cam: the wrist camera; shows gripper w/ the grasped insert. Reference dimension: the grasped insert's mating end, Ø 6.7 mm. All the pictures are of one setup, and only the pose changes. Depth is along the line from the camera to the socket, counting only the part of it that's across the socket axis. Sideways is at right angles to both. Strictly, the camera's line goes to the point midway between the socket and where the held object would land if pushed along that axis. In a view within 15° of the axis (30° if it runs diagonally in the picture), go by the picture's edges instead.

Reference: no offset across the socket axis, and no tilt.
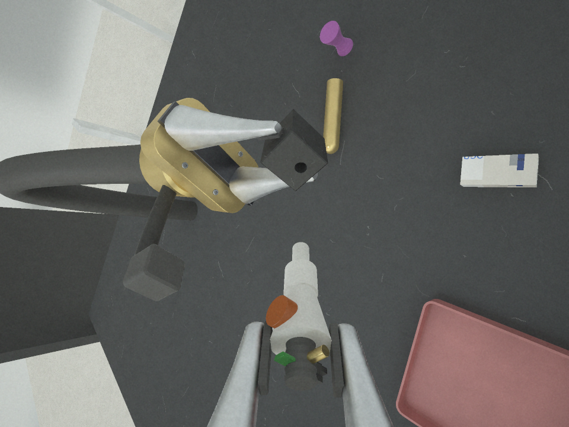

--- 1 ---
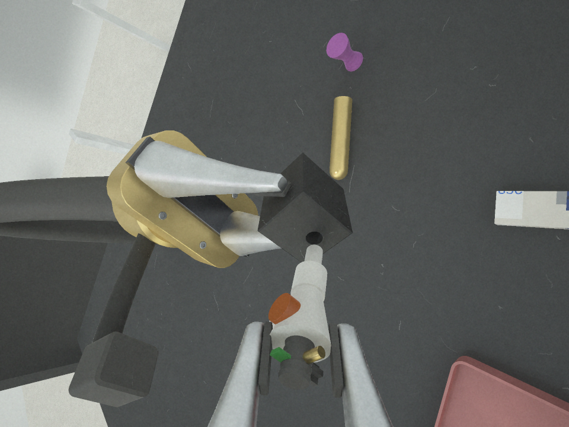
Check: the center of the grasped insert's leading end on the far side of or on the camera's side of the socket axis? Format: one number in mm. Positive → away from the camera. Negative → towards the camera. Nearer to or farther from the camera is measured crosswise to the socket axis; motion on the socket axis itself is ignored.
+3
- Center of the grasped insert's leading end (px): (314, 250)
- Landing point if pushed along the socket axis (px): (314, 243)
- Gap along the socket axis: 4 mm

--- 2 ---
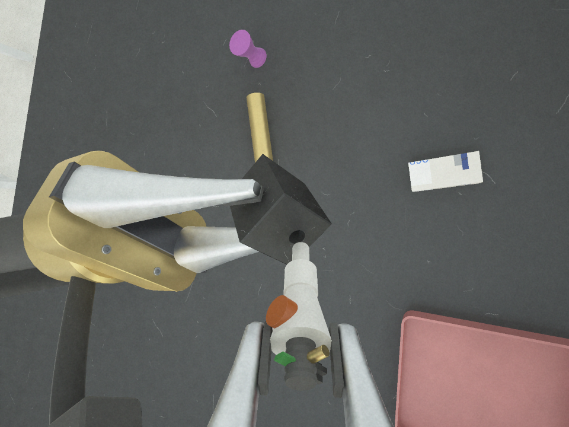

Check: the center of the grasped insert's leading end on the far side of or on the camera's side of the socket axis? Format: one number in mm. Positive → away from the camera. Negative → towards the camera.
+3
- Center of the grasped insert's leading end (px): (300, 247)
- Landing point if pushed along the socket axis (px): (297, 242)
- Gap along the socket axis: 4 mm

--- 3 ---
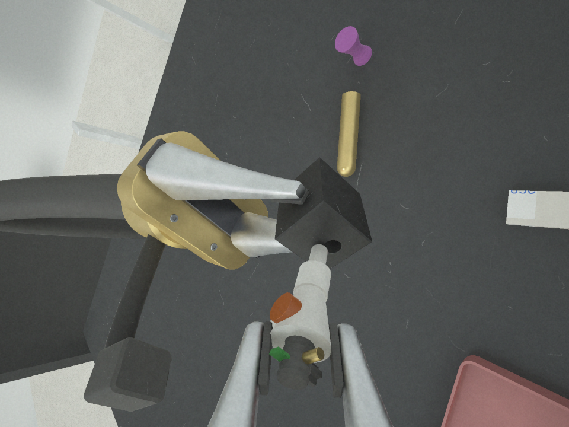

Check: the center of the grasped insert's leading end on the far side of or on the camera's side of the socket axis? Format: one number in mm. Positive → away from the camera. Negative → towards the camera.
0

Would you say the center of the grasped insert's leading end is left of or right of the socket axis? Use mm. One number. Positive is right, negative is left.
-5
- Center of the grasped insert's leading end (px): (319, 250)
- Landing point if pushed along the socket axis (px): (319, 248)
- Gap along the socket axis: 1 mm

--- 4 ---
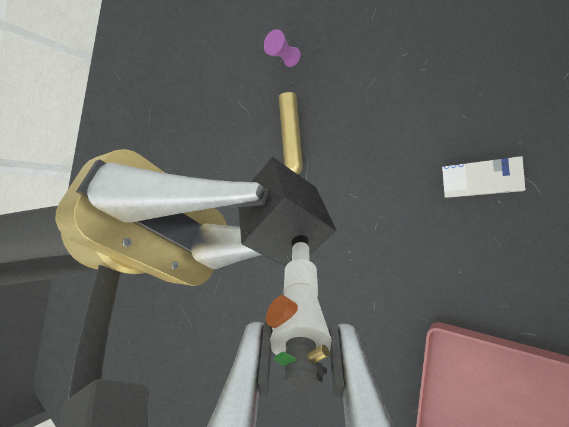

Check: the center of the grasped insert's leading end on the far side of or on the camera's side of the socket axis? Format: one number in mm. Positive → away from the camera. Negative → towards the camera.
+2

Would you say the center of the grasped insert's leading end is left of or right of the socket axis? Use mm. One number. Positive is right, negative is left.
0
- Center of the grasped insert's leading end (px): (300, 247)
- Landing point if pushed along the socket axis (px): (299, 245)
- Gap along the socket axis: 2 mm

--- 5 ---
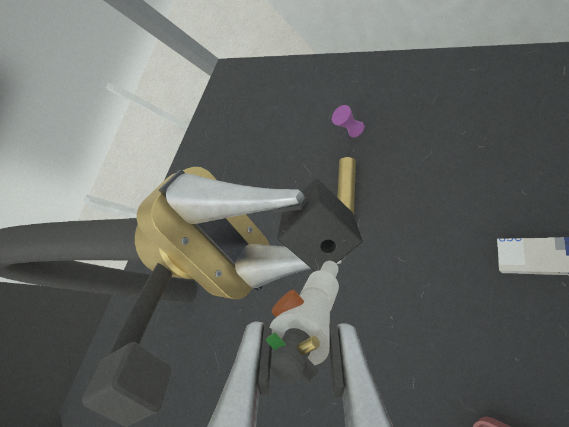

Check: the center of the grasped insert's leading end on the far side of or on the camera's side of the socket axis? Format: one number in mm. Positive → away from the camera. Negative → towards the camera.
+1

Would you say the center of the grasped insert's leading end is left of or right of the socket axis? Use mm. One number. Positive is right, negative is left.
0
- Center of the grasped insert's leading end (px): (330, 267)
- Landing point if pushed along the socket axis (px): (328, 249)
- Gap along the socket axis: 15 mm

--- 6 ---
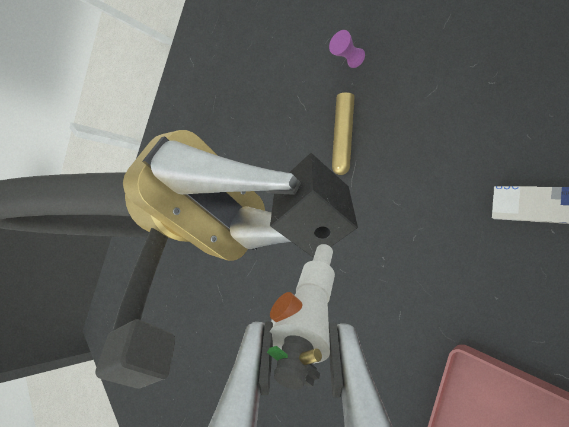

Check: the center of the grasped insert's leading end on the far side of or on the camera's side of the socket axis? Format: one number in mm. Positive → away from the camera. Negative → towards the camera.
-4

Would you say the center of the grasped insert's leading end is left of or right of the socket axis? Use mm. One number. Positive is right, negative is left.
0
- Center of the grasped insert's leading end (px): (324, 250)
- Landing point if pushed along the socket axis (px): (322, 226)
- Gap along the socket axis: 15 mm

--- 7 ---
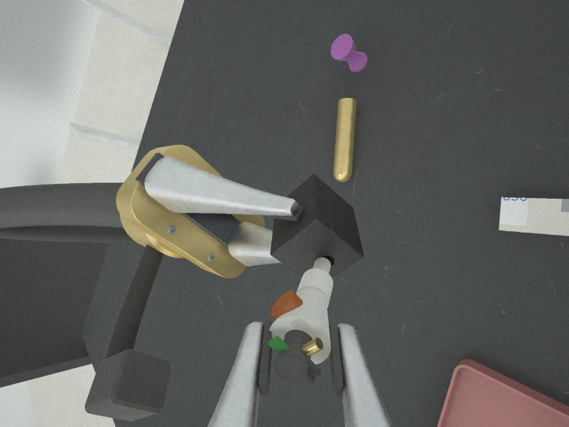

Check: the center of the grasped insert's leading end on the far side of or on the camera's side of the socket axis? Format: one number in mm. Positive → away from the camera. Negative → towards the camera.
0

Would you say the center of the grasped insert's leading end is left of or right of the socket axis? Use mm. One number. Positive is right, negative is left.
-1
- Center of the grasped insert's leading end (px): (322, 264)
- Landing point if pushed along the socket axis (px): (322, 262)
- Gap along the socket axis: 1 mm
